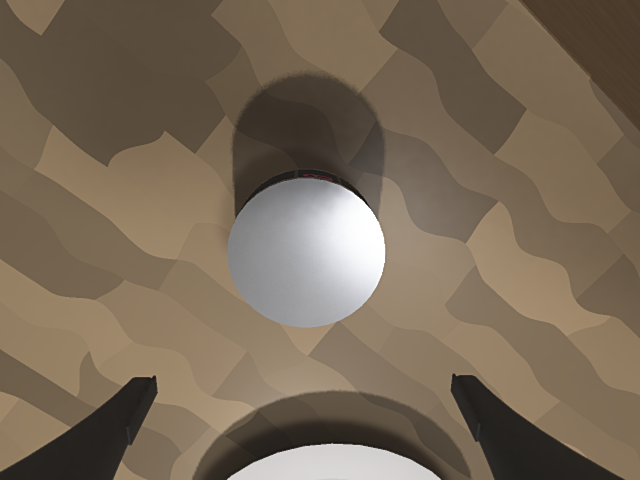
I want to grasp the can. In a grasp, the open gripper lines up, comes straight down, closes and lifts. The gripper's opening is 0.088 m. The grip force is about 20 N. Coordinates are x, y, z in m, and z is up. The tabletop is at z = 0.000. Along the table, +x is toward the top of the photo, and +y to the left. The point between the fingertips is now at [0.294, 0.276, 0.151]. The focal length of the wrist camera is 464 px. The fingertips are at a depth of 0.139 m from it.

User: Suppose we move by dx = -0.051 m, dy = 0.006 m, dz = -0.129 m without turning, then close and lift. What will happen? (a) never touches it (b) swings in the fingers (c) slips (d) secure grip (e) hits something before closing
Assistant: a
